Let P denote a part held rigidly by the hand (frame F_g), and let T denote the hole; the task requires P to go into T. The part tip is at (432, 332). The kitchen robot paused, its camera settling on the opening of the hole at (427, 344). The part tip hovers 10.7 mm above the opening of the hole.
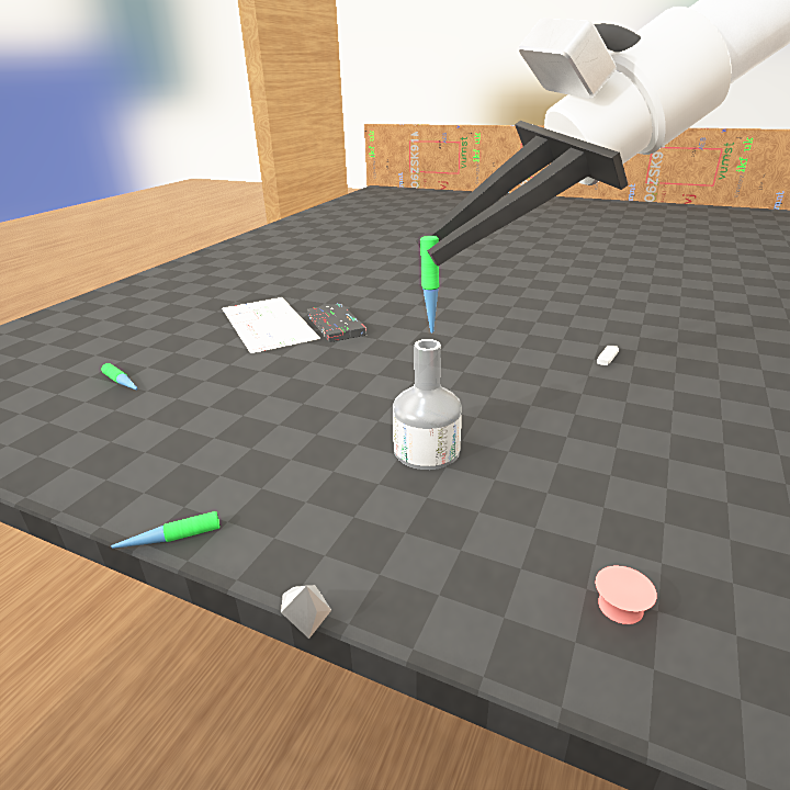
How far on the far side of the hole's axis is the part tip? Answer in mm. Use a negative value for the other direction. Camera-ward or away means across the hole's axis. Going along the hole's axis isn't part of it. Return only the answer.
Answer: -1

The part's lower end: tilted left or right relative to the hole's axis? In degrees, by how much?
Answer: Right, 2 deg

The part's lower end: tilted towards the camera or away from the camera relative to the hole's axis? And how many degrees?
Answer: Towards, 5 deg

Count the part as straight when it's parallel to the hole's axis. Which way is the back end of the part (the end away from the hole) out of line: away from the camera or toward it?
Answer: Away from the camera
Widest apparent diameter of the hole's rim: 19 px
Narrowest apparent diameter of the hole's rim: 8 px
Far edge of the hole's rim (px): (427, 340)
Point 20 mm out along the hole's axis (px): (427, 320)
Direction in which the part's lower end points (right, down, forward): [0.06, 0.90, 0.42]
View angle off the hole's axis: 65 deg
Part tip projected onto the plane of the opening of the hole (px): (431, 345)
